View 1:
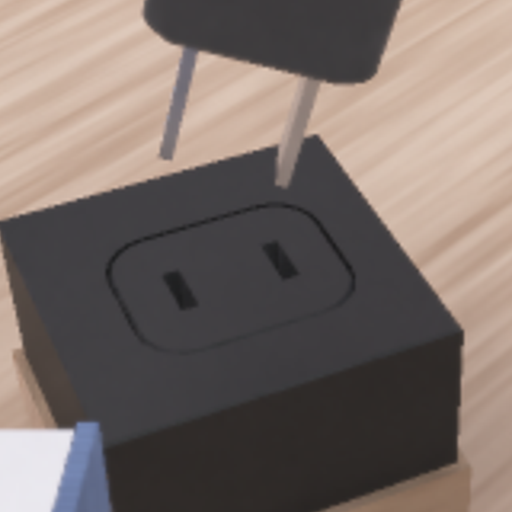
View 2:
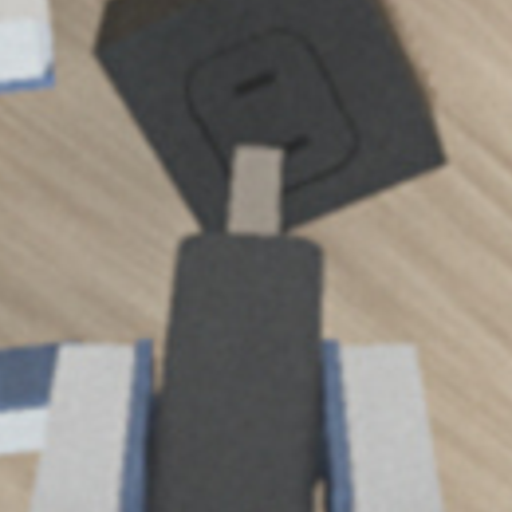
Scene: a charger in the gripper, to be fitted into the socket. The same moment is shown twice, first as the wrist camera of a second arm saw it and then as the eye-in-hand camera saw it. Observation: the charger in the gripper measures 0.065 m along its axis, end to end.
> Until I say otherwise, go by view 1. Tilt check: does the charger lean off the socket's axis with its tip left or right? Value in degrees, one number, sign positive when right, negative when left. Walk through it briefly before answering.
Tip at [225, 156]
10 mm back along its center line: [244, 86]
If it were straight, that would be at [219, 79]
The difference has a component of 24.7 px right
At about 9.58 px/mm, that's 24.7 / 9.58 = 2.6 mm
Its rear end leans asin(2.6 / 10) = 15° that way, so its tip points left
So: -15
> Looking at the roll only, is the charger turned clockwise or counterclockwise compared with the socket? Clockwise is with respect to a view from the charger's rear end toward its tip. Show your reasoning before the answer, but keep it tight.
Across its tip, its midline runs from [161, 141] to [289, 171]
Matched to the socket, that would run from [164, 162] to [284, 150]
So it's rolled about 27° clockwise
So: Clockwise
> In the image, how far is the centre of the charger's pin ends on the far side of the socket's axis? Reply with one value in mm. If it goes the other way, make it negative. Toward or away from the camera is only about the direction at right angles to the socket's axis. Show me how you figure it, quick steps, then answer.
View 1: tip at [225, 156], socket at [230, 274]
View 2: tip at [258, 181], socket at [271, 116]
Let g be the gap along the axis, d the offset away from view 1's camera, and s the offset to the right in view 1
s ≈ 0.6 mm
In view 1 it looks 13.0 mm out along the axis: 0.76 g + 0.66 d = 13.0
In view 2 it looks -2.3 mm across the axis (right is positive): 1.0 d + 0.1 s = -2.3
Solving: g = 19.2 mm, d = -2.4 mm
So: -2.4
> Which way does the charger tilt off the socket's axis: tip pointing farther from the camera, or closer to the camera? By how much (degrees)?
Farther, 6 degrees
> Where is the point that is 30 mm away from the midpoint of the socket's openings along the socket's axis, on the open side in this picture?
[212, 60]
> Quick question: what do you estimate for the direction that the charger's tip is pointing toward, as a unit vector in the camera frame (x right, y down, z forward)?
[-0.28, 0.64, 0.71]
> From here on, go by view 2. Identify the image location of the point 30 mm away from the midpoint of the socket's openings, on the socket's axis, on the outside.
[275, 215]
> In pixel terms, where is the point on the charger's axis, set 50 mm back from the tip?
[236, 478]
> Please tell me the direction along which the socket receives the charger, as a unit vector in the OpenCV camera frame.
[0.00, -0.56, 0.83]
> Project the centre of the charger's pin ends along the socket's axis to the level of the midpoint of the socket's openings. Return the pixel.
[257, 121]
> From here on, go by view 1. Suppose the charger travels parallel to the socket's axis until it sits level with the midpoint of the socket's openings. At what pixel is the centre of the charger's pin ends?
[236, 287]
